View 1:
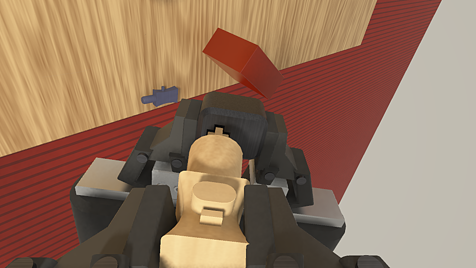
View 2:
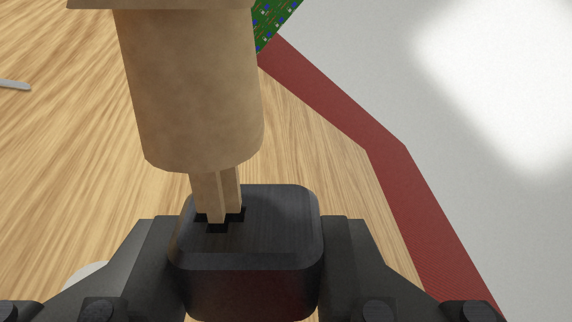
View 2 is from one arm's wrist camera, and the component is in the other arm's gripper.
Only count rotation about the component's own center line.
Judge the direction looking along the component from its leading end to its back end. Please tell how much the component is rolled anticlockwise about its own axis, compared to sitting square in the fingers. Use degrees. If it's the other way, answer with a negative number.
10

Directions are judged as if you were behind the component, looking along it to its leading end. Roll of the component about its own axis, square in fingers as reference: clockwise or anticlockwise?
Clockwise

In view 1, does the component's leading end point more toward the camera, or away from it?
Away

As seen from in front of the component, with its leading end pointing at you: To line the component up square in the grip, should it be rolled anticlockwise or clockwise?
Clockwise
